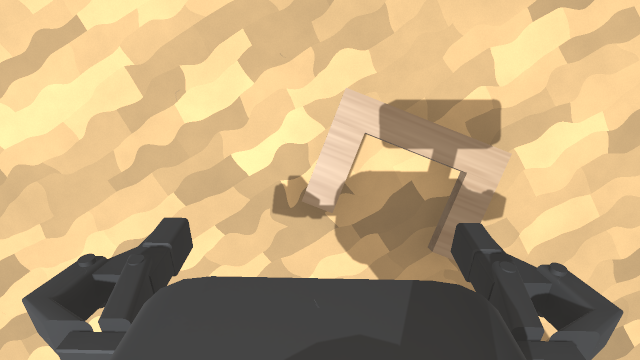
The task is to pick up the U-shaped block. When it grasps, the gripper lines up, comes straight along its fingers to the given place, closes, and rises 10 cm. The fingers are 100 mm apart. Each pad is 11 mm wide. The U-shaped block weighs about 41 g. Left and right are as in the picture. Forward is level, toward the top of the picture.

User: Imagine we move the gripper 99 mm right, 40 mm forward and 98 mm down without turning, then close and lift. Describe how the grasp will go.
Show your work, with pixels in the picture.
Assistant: Open fingertips: [398, 134] and [551, 136]
Their height above the table: 28 mm
Way in: clear.
Between the pads: nothing. They close 15 mm short of it.
Answer: The fingers miss it, and close on air.

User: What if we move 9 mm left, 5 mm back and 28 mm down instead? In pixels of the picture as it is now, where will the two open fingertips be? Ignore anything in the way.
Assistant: [196, 226] and [411, 230]

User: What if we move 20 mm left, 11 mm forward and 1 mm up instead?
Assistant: [136, 204] and [402, 209]

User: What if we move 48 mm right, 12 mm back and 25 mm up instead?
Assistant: [314, 292] and [634, 298]

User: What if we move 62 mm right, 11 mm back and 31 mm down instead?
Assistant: [346, 239] and [558, 243]
